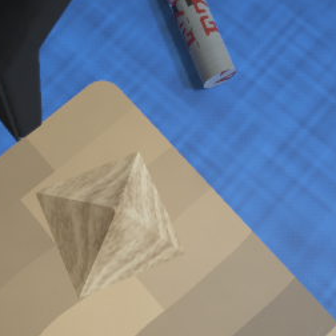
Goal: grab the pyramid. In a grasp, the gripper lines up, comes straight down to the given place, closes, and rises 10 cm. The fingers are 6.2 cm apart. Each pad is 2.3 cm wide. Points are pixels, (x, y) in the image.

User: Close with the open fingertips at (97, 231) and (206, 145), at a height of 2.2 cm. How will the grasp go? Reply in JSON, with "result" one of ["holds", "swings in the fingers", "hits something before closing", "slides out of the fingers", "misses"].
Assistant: {"result": "hits something before closing"}
